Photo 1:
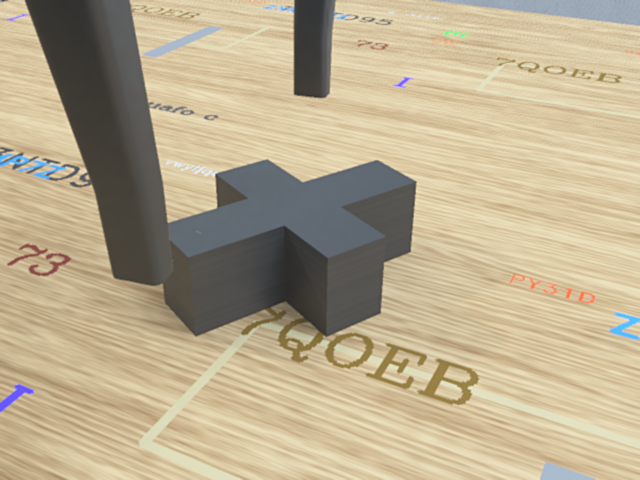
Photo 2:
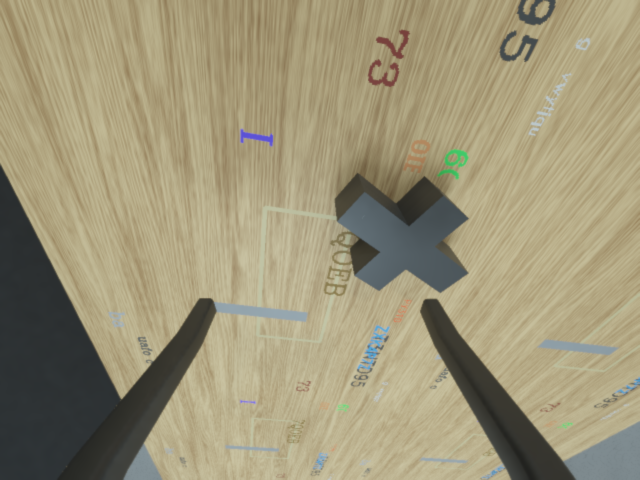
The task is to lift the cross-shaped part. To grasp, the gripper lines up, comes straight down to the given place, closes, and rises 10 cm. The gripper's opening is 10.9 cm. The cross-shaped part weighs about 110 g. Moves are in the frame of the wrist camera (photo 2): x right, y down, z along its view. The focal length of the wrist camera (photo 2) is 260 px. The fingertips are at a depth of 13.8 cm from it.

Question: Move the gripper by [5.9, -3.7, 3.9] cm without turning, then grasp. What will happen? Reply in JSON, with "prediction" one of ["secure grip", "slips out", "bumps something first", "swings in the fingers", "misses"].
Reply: {"prediction": "secure grip"}
